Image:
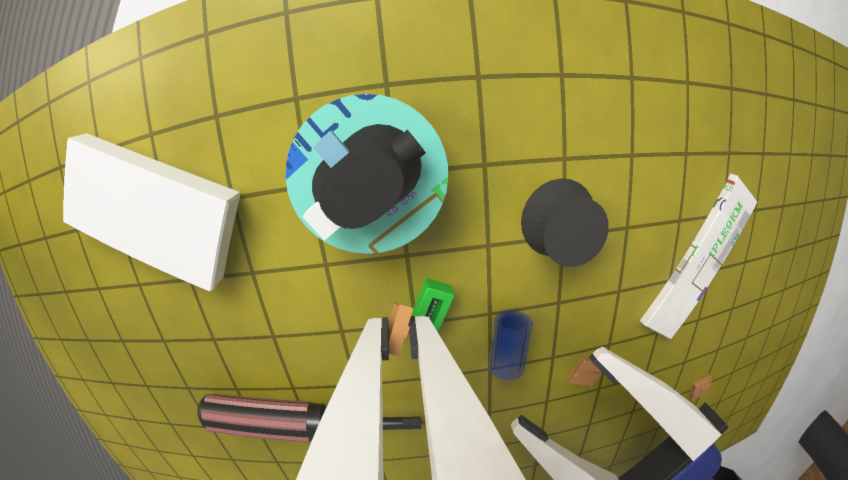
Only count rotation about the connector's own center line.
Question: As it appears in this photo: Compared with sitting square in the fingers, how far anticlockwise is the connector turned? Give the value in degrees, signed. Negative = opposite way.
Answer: -19
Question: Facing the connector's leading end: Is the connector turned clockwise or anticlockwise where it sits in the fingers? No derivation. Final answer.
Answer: anticlockwise
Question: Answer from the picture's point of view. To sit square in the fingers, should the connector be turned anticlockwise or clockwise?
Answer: anticlockwise
